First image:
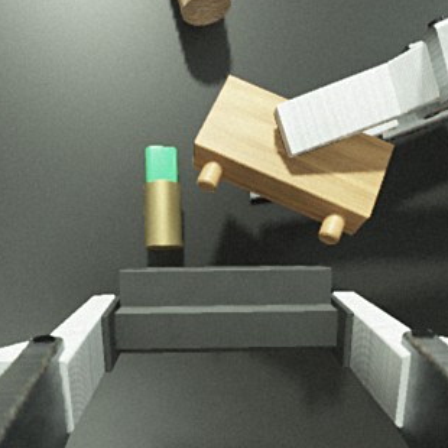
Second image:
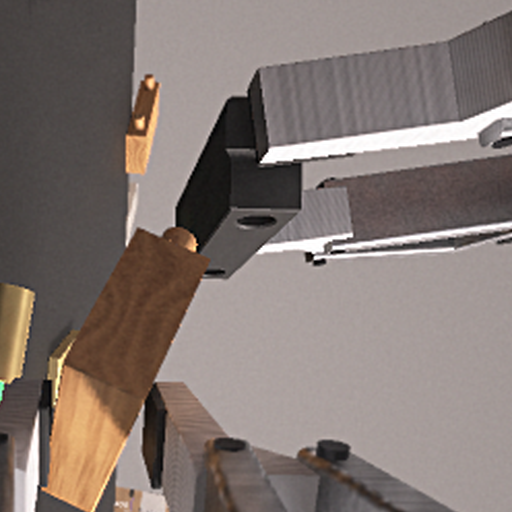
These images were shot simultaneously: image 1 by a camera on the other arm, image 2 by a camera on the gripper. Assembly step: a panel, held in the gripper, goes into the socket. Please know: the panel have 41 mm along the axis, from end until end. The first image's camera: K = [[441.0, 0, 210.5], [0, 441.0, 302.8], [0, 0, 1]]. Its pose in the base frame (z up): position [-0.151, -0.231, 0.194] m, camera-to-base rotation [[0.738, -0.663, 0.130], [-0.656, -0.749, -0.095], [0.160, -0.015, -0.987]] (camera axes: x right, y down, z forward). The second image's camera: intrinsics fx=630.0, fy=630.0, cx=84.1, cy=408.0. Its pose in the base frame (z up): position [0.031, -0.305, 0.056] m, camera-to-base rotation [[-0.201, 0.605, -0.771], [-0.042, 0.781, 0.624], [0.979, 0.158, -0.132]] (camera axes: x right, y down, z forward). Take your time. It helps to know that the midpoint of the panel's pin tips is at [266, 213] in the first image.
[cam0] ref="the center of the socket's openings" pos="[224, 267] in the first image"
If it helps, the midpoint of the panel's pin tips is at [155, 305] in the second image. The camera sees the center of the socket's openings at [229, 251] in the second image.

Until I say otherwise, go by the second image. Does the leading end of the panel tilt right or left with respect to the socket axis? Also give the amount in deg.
right, 19 degrees
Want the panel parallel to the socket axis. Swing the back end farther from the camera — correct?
yes
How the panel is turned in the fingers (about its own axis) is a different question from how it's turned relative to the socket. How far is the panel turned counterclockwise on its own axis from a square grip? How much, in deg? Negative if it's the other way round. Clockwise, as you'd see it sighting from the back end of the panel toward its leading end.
-6
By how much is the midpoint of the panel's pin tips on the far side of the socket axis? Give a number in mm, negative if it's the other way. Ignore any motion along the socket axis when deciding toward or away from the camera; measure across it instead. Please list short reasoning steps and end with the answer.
The second image: leading end at [155, 305], socket at [229, 251]
The first image: leading end at [266, 213], socket at [224, 267]
Let g be the gap along the axis, d the offset away from the second image's camera, and s the offset to the right in the second image
s ≈ -17.3 mm
In the second image it looks 11.4 mm out along the axis: 0.96 g + 0.27 d + 0.01 s = 11.4
In the first image it looks 14.5 mm across the axis (right is positive): -0.97 d + 0.23 s = 14.5
Solving: g = 17.4 mm, d = -19.1 mm
=> -19.1
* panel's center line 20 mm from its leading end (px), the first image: [286, 167]
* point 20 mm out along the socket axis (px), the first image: [223, 199]
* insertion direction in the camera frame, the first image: [0.01, 0.99, 0.13]
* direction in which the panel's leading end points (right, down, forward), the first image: [-0.39, 0.87, -0.30]
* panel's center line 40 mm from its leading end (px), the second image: [82, 450]
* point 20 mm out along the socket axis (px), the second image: [228, 329]
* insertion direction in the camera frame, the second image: [0.02, -1.00, 0.03]
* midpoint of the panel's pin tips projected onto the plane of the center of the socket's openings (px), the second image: [156, 229]
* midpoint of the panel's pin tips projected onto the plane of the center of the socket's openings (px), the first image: [266, 264]
